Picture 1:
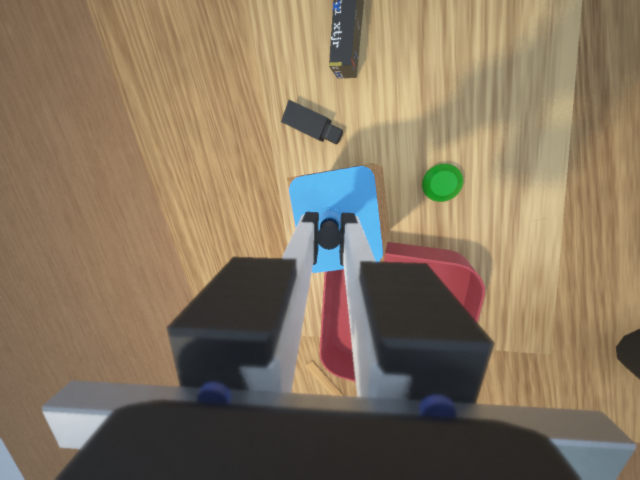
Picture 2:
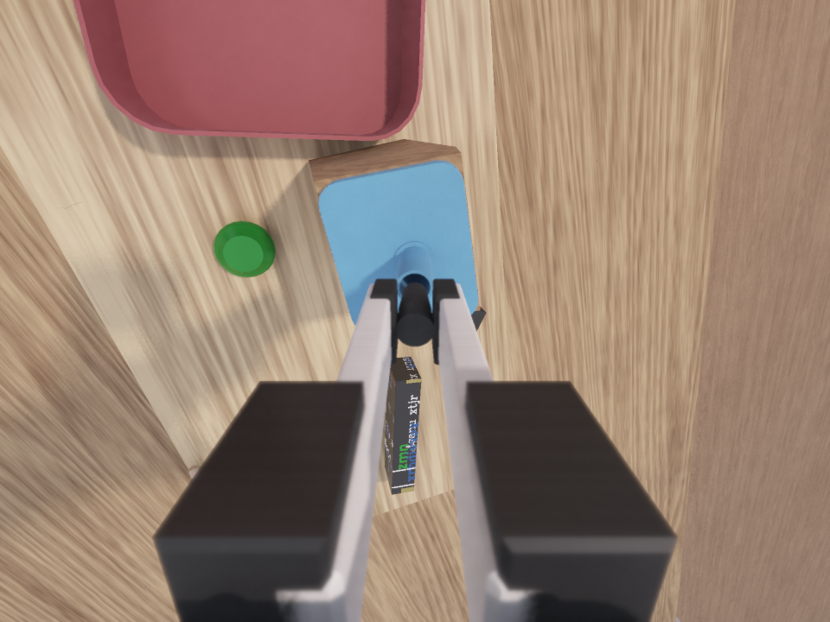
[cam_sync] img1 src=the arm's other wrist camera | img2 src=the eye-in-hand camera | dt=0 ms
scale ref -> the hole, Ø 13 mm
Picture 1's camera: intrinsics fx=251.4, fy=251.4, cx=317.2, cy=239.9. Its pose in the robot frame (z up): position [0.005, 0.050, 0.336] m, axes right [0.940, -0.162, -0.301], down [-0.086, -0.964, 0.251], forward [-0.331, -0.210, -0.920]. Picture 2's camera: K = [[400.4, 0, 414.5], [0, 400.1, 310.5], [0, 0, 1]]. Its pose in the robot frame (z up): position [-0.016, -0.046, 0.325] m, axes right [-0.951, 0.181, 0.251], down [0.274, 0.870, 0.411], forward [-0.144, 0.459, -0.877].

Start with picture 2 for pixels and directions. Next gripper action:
It's lined up and straight, so guide it straight in.
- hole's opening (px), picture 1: (329, 226)
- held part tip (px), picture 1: (329, 228)
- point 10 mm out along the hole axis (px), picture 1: (329, 229)
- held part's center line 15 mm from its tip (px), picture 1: (329, 232)
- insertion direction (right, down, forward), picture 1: [0.05, -0.22, 0.97]
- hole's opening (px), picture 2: (414, 287)
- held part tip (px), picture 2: (415, 293)
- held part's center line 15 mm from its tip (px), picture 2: (415, 310)
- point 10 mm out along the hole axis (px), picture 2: (414, 298)
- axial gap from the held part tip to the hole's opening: 5.3 mm
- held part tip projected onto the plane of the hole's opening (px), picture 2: (414, 287)
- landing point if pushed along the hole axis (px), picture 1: (329, 226)
